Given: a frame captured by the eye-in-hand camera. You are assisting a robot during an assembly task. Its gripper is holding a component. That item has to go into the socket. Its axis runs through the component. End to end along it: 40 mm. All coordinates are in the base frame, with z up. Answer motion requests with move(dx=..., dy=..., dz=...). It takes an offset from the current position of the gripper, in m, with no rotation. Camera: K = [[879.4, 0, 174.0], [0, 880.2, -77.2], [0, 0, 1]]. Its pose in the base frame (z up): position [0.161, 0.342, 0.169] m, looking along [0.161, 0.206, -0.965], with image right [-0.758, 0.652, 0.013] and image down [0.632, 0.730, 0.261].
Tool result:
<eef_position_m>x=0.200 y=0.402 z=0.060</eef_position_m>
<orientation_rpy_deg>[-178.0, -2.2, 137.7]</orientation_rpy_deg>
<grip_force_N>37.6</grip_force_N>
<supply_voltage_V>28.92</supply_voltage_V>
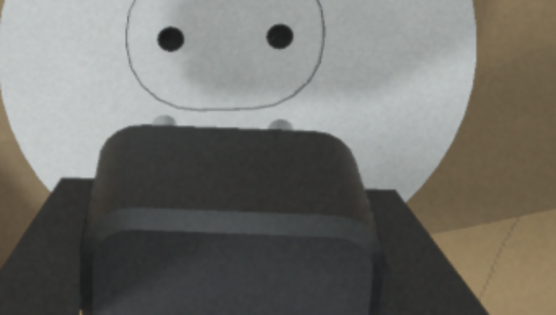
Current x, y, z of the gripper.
x=0.200 y=0.402 z=0.060
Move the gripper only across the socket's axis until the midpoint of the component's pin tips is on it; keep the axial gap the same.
move(dx=-0.008, dy=-0.007, dz=0.000)
